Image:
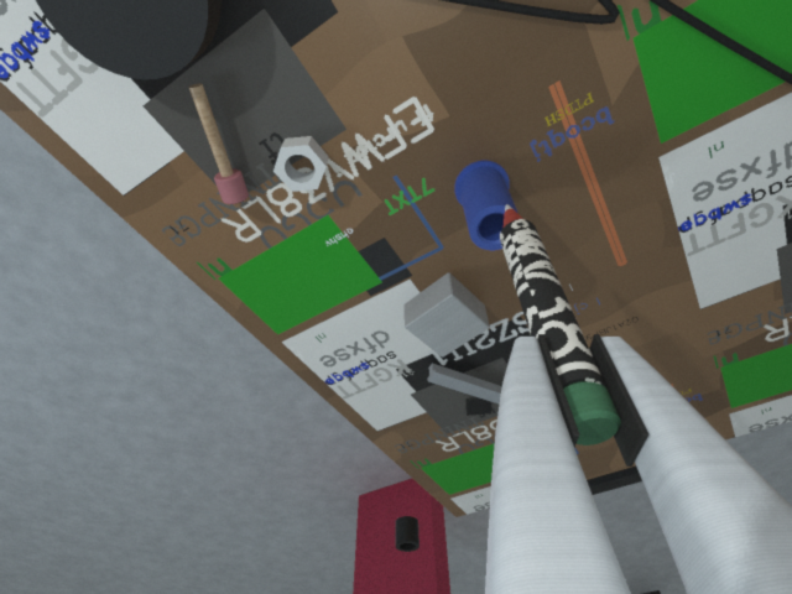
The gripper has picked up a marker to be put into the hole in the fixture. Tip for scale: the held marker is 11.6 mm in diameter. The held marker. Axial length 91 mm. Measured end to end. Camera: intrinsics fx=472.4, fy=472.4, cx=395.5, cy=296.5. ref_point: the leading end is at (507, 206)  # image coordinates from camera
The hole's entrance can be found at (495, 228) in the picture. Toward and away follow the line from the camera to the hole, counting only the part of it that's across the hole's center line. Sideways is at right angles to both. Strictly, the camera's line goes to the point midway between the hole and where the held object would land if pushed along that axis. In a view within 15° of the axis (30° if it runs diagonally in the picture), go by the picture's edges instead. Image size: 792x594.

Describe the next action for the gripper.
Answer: Move the marker 7 mm left and 14 mm away from the camera. Then slide it straight in.
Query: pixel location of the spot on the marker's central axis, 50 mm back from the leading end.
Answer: (542, 299)
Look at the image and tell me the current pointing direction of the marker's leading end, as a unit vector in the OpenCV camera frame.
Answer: [-0.01, -0.65, 0.76]
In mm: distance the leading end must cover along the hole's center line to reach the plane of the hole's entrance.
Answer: 11 mm
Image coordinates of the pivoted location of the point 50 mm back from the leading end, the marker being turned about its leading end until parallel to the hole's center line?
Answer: (542, 296)
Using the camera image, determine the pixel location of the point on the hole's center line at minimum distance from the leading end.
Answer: (500, 244)
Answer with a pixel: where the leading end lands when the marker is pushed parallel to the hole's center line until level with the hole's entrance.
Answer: (501, 191)
